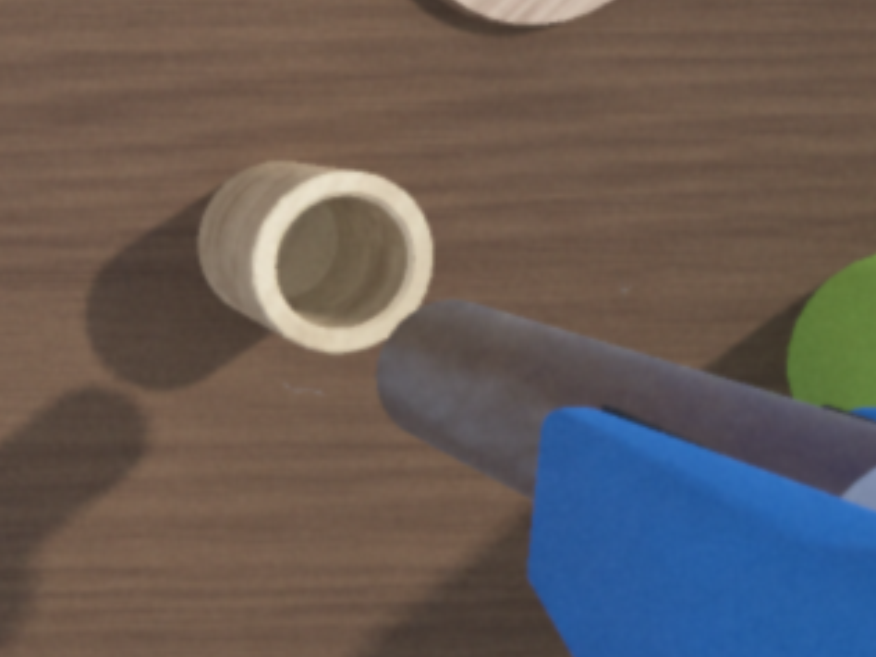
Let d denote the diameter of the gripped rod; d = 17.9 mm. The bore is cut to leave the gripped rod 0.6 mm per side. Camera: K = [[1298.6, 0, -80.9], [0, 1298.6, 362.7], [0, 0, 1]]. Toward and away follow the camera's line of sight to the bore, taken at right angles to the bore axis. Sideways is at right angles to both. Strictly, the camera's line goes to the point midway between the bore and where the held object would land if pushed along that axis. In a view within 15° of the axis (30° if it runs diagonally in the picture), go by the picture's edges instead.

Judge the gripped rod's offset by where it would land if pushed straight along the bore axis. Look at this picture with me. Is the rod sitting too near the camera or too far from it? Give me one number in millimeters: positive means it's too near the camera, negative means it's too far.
-7.8 mm
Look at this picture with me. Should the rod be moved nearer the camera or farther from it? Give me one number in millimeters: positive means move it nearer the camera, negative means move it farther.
+7.8 mm
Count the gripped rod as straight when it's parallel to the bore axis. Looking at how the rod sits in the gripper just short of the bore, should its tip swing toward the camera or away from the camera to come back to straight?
Its tip should swing 3.5° away from the camera.
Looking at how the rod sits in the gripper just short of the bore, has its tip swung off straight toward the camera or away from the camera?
Its tip has swung 3.5° toward the camera.
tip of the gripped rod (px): [445, 370]
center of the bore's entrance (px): [343, 263]
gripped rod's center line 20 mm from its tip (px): [535, 408]
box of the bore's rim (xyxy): [277, 196, 409, 329]
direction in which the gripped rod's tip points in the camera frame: [-0.10, -0.20, 0.97]
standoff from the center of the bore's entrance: 25.6 mm
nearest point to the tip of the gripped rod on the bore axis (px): [417, 289]
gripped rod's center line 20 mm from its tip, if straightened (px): [524, 407]
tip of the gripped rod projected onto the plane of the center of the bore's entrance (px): [368, 334]
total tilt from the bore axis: 3.7 degrees
